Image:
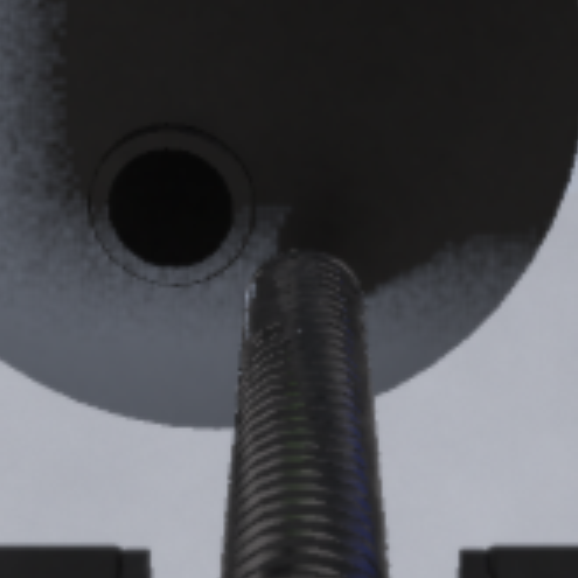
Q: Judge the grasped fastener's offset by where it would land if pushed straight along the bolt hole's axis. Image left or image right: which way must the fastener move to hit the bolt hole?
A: Image left

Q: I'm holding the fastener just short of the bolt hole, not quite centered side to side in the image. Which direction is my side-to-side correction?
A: Leftward.

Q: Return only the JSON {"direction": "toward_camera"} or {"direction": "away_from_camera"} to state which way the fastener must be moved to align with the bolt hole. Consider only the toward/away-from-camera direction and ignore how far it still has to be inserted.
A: {"direction": "toward_camera"}

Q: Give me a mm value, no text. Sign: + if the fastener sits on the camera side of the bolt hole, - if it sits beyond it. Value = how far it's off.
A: -2

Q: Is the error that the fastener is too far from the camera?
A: Yes

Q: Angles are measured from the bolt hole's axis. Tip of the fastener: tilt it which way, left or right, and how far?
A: 4° to the right

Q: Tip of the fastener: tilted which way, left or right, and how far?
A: 4° to the left
